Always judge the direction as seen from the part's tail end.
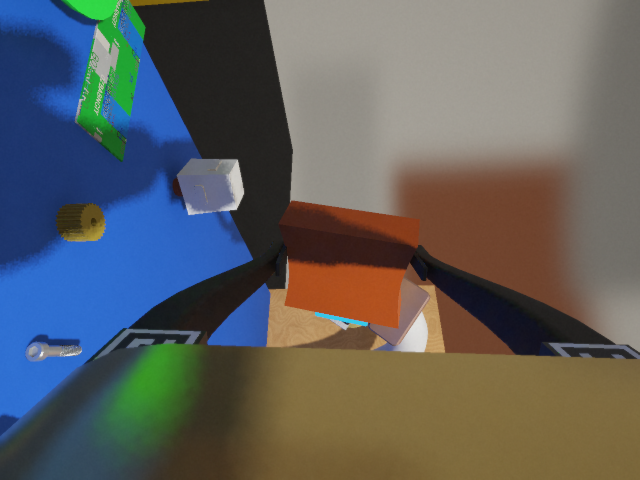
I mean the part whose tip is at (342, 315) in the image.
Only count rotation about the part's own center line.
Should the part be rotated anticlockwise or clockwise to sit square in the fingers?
Anticlockwise
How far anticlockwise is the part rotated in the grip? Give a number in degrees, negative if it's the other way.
-12
